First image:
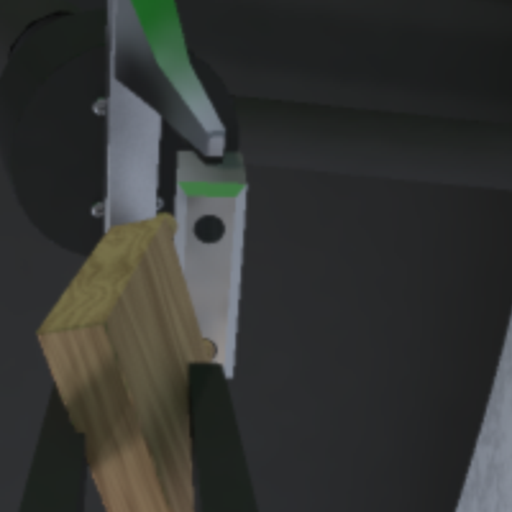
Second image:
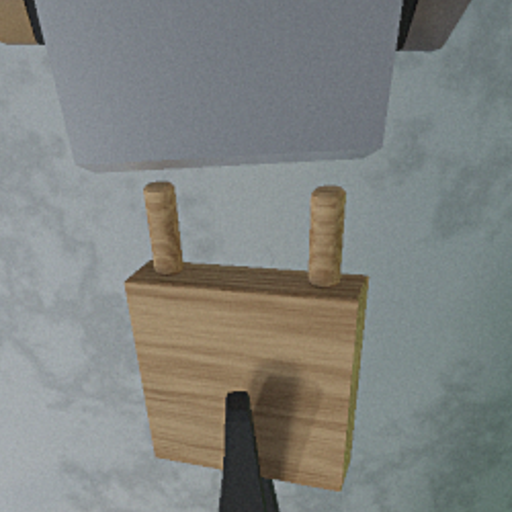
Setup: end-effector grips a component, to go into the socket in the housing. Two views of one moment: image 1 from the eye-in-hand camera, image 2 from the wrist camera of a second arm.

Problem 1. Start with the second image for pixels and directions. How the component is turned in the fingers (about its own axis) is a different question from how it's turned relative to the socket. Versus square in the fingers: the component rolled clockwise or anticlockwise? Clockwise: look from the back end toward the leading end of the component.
Anticlockwise
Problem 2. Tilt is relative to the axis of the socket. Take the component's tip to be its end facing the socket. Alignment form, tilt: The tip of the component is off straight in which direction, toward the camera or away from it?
The tip is off straight by 10° away from the camera.
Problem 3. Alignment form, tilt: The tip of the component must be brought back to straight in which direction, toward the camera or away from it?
The tip must be brought back 10° toward the camera.
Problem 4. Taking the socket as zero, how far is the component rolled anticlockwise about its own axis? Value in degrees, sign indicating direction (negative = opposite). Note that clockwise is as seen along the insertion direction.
18
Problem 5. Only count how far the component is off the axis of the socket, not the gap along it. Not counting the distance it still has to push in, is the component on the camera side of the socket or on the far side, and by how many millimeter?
On the camera side, 5 mm.
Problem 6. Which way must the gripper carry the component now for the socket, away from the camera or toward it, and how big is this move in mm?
Away from the camera, 5 mm.
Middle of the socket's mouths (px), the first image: (206, 292)
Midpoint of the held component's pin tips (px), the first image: (184, 288)
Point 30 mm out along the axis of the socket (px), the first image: (207, 362)
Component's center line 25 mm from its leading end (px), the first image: (160, 343)
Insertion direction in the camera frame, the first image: [0.05, -0.44, 0.90]
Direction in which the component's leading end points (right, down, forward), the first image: [0.22, -0.43, 0.88]
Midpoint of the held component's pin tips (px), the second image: (239, 186)
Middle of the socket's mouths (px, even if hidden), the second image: (224, 153)
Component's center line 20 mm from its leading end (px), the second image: (244, 298)
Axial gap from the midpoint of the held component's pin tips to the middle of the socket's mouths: 4 mm
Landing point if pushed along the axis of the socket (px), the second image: (238, 164)
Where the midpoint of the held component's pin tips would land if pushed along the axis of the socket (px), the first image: (184, 281)
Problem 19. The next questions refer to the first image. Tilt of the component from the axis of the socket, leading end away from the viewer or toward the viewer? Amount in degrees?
1 degree away
